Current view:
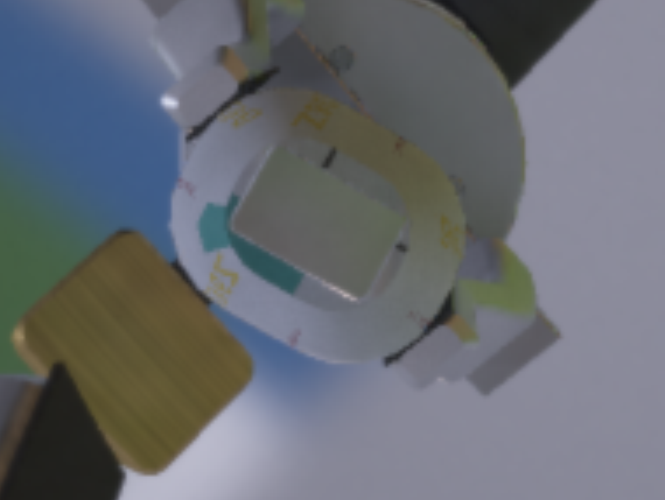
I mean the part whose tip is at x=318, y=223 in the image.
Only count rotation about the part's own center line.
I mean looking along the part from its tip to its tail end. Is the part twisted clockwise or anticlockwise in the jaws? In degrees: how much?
anticlockwise, 19 degrees
